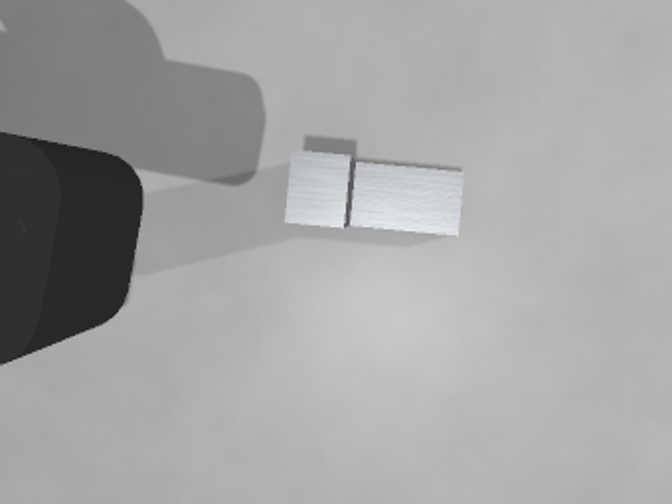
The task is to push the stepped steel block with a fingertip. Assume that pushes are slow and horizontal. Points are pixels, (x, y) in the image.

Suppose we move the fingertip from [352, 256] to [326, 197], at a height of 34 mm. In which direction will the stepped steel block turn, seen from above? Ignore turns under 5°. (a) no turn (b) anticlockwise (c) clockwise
c
